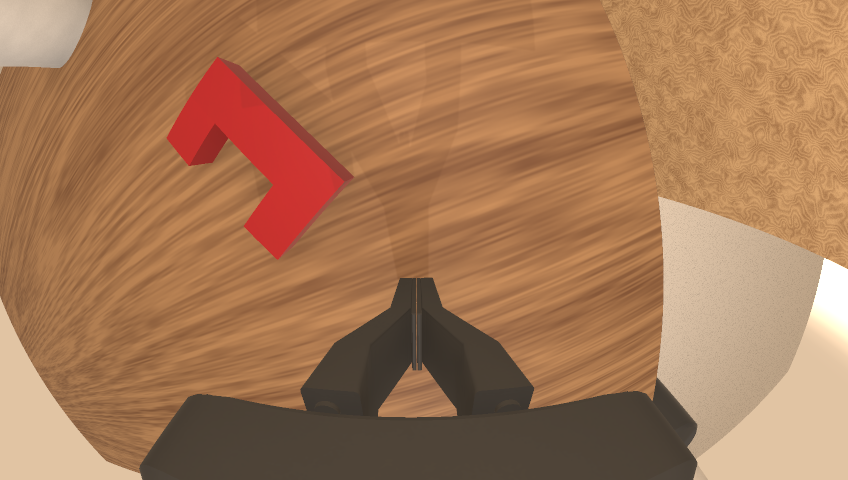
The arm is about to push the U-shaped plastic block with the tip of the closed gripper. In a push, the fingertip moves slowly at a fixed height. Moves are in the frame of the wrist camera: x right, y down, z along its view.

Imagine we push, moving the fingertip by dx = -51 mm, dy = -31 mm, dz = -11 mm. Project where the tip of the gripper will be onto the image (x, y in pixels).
(281, 226)

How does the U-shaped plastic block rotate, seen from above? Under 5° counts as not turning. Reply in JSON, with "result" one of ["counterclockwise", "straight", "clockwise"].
{"result": "clockwise"}
